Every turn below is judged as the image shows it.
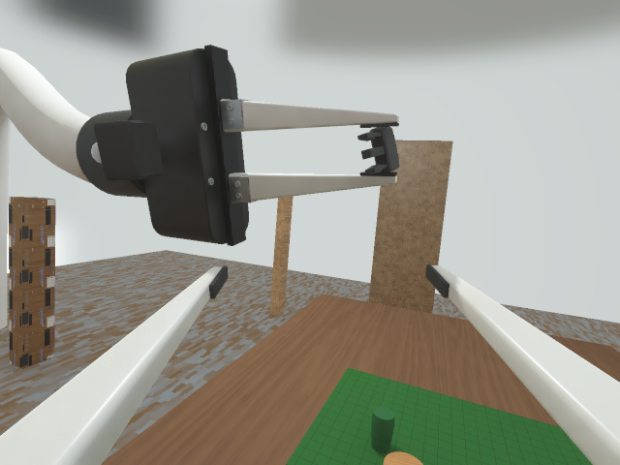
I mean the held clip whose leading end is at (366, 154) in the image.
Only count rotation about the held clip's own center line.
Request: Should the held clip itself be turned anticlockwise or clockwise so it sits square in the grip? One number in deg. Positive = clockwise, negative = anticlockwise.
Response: 13

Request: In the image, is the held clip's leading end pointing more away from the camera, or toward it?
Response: Toward
